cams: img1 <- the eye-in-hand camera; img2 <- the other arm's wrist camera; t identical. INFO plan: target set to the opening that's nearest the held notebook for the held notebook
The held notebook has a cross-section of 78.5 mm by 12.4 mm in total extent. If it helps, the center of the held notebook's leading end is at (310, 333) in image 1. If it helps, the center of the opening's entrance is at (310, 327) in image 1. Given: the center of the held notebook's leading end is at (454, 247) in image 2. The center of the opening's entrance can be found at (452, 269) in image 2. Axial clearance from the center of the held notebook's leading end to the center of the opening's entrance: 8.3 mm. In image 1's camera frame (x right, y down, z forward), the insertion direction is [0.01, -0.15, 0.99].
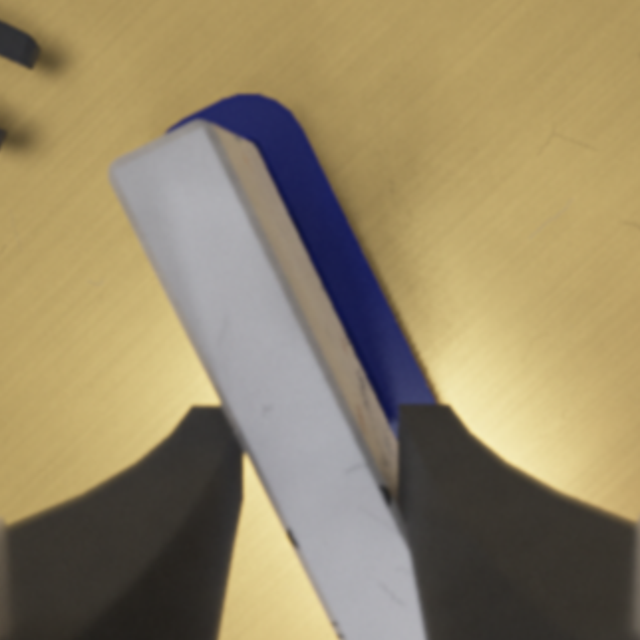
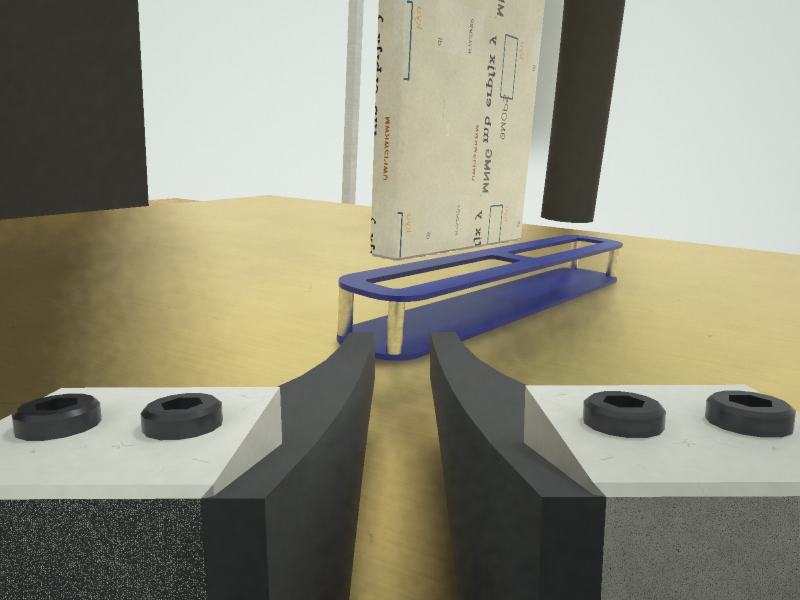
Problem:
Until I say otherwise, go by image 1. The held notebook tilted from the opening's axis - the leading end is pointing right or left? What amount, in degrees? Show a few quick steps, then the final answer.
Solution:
Leading end at (310, 333)
50 mm back along its center line: (312, 376)
If it were straight, that would be at (307, 380)
The difference has a component of 5.2 px right
At about 6.36 px/mm, that's 5.2 / 6.36 = 0.8 mm
Its tail end leans asin(0.8 / 50) = 1° that way, so its leading end points left
Answer: 1 deg left
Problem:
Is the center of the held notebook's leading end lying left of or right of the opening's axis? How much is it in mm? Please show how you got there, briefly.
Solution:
Leading end at (310, 333), opening at (310, 327)
Gap along the axis ≈ 8.3 mm
Pushed straight in, it lands at (310, 327)
Its miss has a component of 0.1 px right
Scale that way ≈ 4.85 px/mm
Offset = 0.1 / 4.85 = 0.0 mm
Answer: 0.0 mm
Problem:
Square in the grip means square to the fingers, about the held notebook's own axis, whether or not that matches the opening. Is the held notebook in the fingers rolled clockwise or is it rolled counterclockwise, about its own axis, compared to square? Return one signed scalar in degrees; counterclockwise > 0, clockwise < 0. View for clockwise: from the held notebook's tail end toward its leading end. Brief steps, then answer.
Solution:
Across its leading end, its midline runs from (286, 344) to (333, 321)
Square in the fingers, that would run from (284, 333) to (336, 332)
So it's rolled about 25° counterclockwise
Answer: 25
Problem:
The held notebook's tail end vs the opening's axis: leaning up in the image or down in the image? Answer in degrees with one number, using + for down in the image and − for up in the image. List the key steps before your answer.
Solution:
Leading end at (310, 333)
50 mm back along its center line: (312, 376)
If it were straight, that would be at (307, 380)
The difference has a component of 3.2 px up in the image
At about 6.25 px/mm, that's 3.2 / 6.25 = 0.5 mm
Its tail end leans asin(0.5 / 50) = 1° that way, so its leading end points down in the image
Answer: -1
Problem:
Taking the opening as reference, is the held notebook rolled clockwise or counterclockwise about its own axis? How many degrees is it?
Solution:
1 deg clockwise
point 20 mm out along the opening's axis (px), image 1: (309, 342)
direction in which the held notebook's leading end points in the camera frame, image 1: [-0.01, -0.14, 0.99]
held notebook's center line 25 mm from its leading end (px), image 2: (459, 177)
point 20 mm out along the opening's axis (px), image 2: (457, 215)
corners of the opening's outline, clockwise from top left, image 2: (361, 280), (492, 254), (523, 260), (396, 289)
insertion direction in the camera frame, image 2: [-0.06, 0.96, 0.26]
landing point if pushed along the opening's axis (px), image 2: (452, 269)
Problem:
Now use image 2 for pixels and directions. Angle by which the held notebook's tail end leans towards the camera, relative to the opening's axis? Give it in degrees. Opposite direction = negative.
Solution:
-1
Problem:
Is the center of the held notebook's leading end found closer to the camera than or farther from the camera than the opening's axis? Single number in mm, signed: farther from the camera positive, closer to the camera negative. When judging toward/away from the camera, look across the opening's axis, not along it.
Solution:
0.0
